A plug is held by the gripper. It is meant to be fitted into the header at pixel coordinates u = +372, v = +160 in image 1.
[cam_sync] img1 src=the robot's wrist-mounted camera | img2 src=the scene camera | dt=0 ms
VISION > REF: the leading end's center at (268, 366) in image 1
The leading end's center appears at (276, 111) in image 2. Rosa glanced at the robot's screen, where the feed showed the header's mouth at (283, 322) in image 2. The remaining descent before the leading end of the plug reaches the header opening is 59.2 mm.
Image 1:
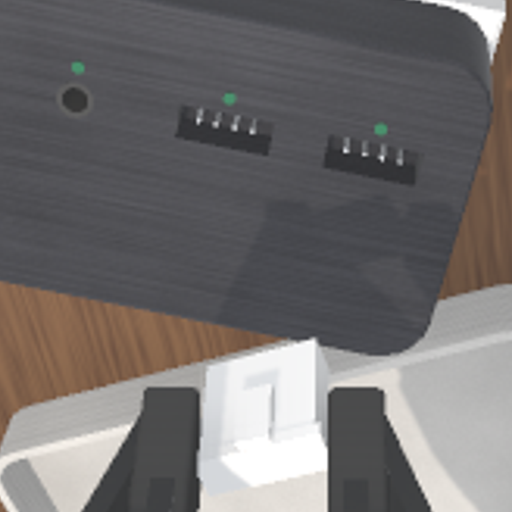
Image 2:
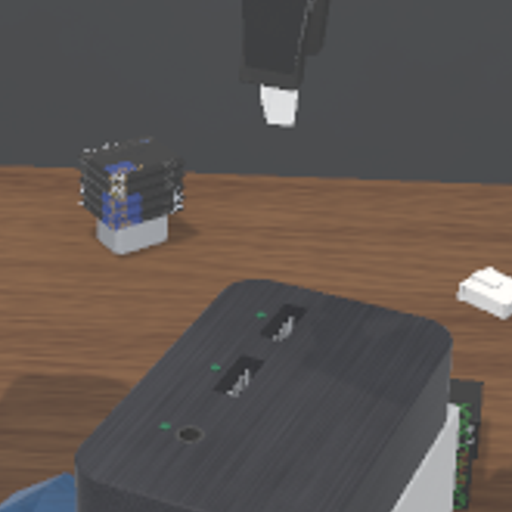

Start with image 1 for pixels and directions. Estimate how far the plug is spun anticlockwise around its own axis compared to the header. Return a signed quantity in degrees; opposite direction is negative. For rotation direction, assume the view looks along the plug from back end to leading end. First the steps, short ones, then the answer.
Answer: Across its leading end, its midline runs from (215, 379) to (322, 352)
Matched to the header, that would run from (211, 357) to (324, 374)
So it's rolled about 30° anticlockwise
So: 30
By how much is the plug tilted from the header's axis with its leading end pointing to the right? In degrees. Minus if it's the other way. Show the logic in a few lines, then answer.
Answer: Leading end at (268, 366)
10 mm back along its center line: (265, 417)
If it were straight, that would be at (260, 412)
The difference has a component of 5.3 px to the right
At about 7.93 px/mm, that's 5.3 / 7.93 = 0.7 mm
Its back end leans asin(0.7 / 10) = 4° that way, so its leading end points to the left
So: -4
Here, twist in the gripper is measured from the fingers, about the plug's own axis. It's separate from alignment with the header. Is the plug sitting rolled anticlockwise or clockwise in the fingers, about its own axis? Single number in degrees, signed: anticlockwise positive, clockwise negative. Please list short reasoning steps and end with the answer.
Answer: Across its leading end, its midline runs from (215, 379) to (322, 352)
Square in the fingers, that would run from (211, 366) to (325, 366)
So it's rolled about 19° anticlockwise
So: 19
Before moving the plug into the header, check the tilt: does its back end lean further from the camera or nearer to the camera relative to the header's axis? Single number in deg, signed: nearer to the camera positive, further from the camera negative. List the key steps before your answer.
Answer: Leading end at (268, 366)
10 mm back along its center line: (265, 417)
If it were straight, that would be at (260, 412)
The difference has a component of 5.3 px further from the camera
At about 6.29 px/mm, that's 5.3 / 6.29 = 0.8 mm
Its back end leans asin(0.8 / 10) = 5° that way, so its leading end points nearer to the camera
So: -5
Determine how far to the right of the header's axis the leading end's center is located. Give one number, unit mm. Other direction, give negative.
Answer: -11.5
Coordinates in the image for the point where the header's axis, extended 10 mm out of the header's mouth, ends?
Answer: (370, 190)
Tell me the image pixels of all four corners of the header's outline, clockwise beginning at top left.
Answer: (329, 134), (424, 153), (415, 186), (322, 167)
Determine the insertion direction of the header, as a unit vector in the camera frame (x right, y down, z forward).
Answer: [0.11, -0.62, 0.78]
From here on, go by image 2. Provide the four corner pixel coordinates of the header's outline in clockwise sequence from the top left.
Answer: (285, 303), (308, 309), (282, 341), (258, 335)
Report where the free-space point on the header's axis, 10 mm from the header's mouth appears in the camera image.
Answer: (284, 284)
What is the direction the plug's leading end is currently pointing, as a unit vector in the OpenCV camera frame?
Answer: [-0.11, 0.91, 0.40]
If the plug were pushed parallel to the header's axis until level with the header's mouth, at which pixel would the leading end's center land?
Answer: (271, 348)
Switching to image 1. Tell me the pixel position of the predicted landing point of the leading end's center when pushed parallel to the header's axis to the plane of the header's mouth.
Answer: (302, 157)
